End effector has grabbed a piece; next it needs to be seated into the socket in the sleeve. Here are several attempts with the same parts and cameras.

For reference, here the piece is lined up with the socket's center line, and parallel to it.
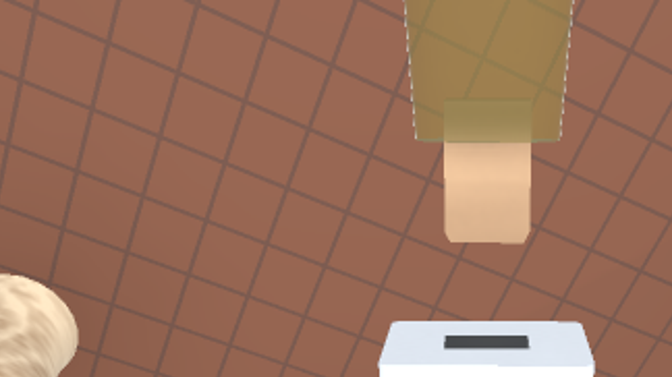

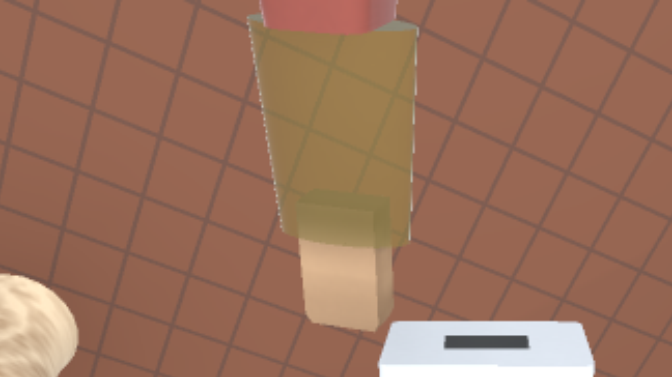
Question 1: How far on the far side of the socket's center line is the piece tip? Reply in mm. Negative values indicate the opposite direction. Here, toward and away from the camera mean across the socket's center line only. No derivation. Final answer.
4
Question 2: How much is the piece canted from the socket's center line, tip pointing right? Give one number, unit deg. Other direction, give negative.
0
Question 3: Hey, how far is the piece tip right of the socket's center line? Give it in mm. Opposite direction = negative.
-12
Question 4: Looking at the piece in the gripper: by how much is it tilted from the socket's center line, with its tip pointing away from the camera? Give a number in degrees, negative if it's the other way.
11
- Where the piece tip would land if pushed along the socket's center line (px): (351, 332)
